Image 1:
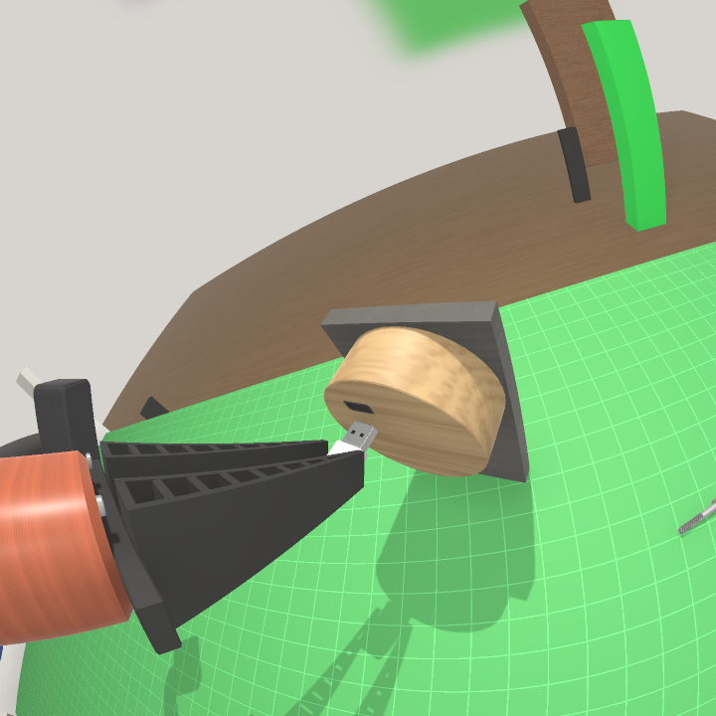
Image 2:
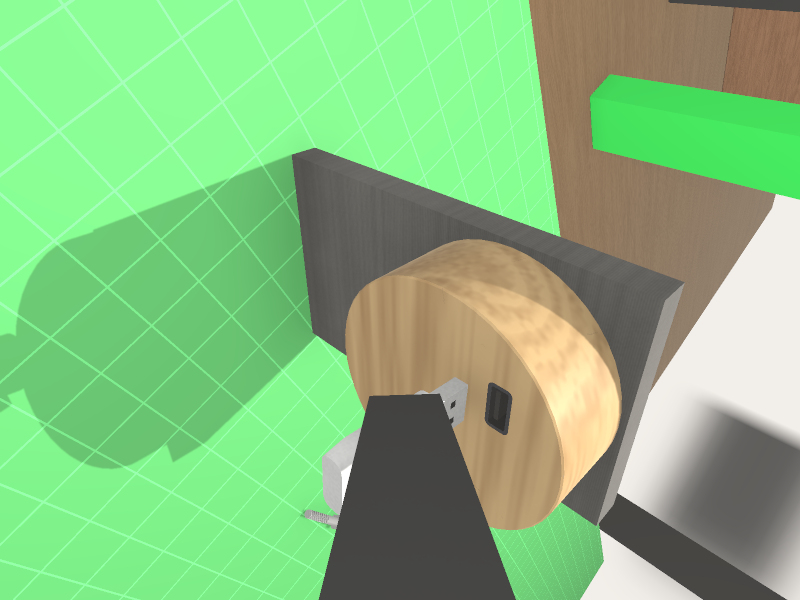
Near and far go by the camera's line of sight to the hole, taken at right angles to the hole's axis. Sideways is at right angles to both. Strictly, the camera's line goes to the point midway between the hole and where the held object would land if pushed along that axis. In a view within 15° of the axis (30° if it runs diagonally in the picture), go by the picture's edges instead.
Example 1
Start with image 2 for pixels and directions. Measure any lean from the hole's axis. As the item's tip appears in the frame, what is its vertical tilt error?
Tip tilted down
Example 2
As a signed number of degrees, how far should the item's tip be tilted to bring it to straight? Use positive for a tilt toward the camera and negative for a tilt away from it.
+4°
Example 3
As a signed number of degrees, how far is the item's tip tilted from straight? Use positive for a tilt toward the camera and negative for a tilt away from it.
-4°
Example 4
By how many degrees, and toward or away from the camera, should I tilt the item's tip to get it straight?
4 degrees, toward the camera.
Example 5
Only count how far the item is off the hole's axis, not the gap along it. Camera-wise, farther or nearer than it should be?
Farther
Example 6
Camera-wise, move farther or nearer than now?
Nearer
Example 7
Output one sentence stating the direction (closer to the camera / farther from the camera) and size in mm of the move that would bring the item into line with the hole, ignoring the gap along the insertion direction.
Move it 6 mm closer to the camera.
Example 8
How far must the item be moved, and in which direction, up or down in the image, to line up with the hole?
8 mm down
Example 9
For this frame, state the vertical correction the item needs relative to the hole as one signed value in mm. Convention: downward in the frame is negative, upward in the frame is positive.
-8 mm
